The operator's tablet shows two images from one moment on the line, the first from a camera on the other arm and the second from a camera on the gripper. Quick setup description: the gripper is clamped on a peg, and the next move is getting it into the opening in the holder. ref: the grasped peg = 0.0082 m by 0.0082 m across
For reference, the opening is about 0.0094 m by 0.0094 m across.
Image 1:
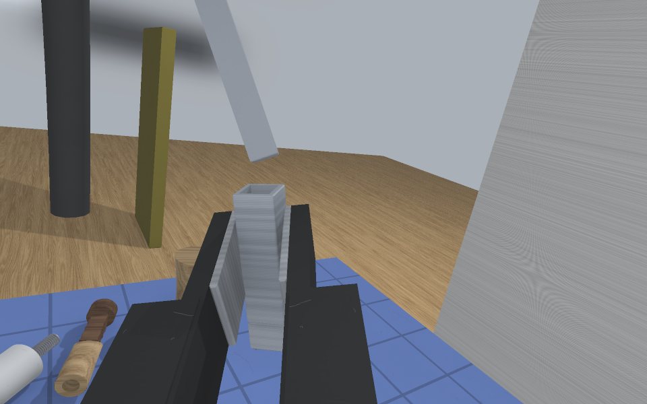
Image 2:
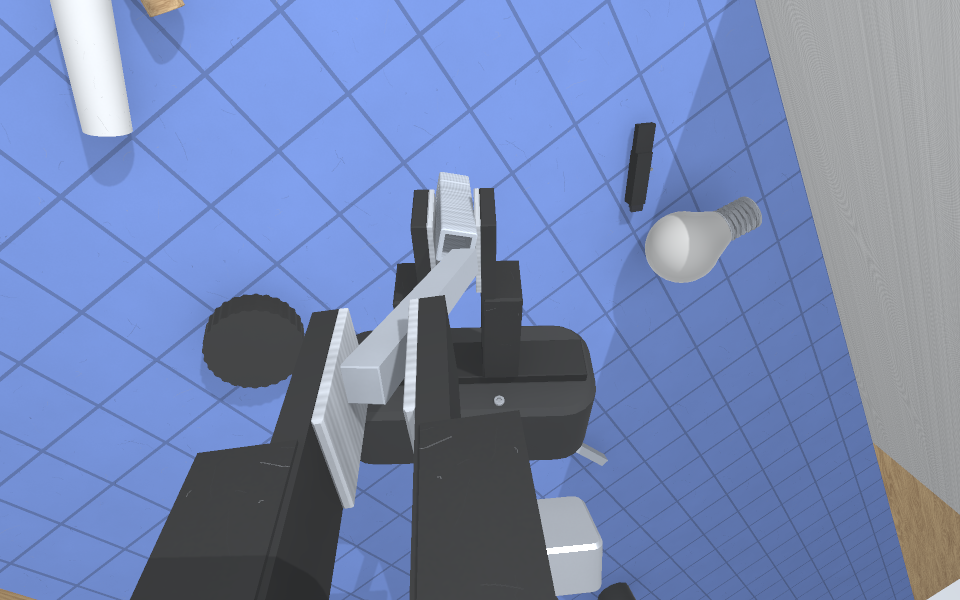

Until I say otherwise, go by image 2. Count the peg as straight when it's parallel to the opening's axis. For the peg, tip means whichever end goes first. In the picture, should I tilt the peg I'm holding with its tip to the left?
Yes

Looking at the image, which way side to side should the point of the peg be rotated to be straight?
Left

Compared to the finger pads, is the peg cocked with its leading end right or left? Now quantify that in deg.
Right, 15°

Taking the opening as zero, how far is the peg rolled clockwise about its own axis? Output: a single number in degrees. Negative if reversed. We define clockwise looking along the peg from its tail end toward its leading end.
-17

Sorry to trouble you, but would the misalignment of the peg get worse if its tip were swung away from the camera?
Yes

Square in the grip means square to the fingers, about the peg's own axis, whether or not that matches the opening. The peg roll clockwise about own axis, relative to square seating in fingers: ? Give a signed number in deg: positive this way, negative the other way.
2
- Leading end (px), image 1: [265, 158]
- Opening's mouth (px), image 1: [259, 189]
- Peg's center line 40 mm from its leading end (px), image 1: [219, 25]
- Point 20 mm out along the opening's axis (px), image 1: [252, 122]
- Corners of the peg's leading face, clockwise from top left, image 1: [250, 162], [277, 153], [279, 154], [253, 163]
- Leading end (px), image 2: [465, 260]
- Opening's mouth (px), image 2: [456, 247]
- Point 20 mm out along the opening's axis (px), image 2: [458, 277]
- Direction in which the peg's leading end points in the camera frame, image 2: [0.21, -0.35, 0.91]
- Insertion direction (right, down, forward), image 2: [-0.07, -0.55, 0.83]
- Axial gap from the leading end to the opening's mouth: 9 mm
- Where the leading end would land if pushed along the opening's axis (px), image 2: [464, 247]
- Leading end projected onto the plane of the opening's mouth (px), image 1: [268, 188]

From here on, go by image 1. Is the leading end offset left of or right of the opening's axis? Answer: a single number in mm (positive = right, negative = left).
3
